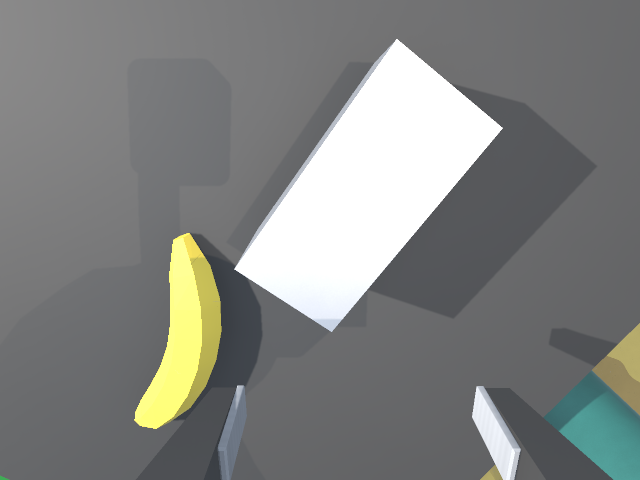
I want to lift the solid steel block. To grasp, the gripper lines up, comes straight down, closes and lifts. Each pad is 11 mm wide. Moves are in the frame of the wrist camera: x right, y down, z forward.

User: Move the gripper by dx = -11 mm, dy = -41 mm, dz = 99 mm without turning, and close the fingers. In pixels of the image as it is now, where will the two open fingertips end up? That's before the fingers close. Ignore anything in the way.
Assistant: (261, 246) and (378, 246)

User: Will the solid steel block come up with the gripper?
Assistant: No.
